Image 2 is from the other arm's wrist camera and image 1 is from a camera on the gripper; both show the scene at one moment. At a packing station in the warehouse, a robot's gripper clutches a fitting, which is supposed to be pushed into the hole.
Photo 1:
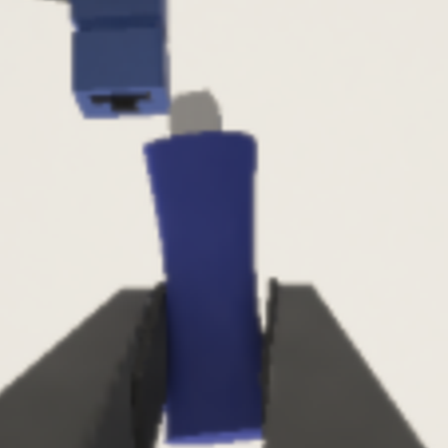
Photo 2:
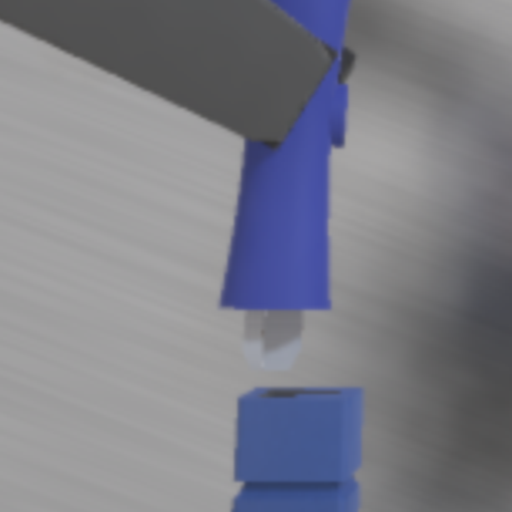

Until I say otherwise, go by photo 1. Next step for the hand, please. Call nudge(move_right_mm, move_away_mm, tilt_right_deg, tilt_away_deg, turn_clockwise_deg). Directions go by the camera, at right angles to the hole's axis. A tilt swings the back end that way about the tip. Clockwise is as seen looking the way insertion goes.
nudge(-6.9, 4.5, -2, -1, 8)

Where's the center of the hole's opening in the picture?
(123, 103)

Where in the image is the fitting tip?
(196, 95)

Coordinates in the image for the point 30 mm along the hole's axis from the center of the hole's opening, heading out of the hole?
(133, 415)

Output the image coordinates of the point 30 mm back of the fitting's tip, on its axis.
(221, 416)

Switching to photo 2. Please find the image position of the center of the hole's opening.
(302, 392)

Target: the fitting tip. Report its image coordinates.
(270, 370)

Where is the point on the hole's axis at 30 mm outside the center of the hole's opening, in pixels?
(321, 2)

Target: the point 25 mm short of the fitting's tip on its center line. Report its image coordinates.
(294, 58)

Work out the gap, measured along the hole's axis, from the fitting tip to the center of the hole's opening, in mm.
1 mm

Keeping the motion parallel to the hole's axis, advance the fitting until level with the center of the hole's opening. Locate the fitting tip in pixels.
(269, 382)

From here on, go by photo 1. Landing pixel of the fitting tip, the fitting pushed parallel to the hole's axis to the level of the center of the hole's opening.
(196, 85)
